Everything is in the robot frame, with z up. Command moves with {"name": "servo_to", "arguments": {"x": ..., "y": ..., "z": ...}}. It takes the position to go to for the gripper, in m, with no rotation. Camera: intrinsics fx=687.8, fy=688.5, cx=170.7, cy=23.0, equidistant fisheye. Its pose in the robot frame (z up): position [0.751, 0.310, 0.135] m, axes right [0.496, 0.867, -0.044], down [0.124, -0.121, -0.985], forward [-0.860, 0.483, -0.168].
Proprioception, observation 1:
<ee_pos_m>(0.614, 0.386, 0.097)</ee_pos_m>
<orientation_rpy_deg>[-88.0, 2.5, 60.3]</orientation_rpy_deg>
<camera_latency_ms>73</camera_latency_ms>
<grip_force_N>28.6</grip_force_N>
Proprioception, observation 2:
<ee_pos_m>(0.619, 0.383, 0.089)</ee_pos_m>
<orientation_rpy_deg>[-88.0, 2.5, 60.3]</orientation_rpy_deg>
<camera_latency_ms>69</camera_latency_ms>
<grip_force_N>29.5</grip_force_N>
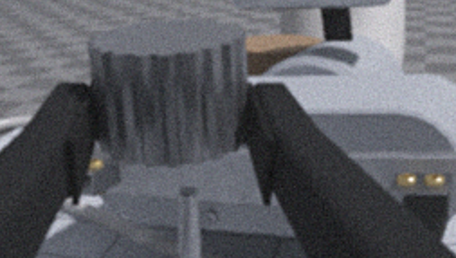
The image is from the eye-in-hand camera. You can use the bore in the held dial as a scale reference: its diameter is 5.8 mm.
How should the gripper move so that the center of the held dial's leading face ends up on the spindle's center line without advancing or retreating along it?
{"name": "servo_to", "arguments": {"x": 0.613, "y": 0.390, "z": 0.089}}
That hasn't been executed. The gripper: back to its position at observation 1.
{"name": "servo_to", "arguments": {"x": 0.614, "y": 0.386, "z": 0.097}}
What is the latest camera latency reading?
69 ms
